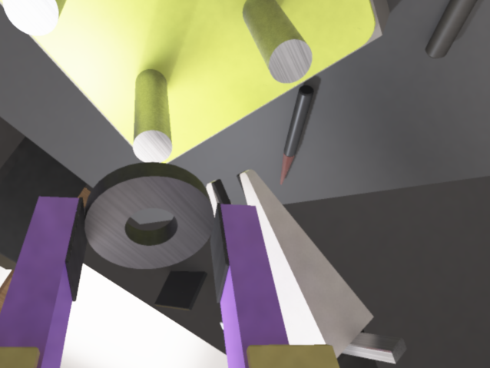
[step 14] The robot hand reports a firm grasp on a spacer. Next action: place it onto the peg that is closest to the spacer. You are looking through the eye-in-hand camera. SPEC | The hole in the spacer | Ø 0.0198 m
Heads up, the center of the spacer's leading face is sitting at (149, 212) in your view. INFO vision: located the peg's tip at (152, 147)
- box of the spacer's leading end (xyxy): [85, 161, 210, 253]
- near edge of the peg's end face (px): (152, 130)
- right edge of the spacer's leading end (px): (210, 208)
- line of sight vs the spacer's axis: 43°
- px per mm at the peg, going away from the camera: 1.8
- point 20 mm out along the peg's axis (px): (153, 173)
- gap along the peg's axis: 43 mm
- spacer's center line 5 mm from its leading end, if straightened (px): (149, 221)
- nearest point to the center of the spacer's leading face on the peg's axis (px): (154, 210)
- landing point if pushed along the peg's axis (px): (148, 149)

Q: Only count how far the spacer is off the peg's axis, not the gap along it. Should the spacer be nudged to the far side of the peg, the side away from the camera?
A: No

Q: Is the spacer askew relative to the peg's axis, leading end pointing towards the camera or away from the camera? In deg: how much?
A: 0°

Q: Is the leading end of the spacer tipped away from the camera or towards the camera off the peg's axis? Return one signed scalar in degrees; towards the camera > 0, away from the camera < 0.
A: 0

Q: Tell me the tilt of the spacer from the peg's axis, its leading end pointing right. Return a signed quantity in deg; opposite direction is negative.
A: -4

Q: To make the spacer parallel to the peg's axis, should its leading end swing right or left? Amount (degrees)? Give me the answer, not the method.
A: right, 4°
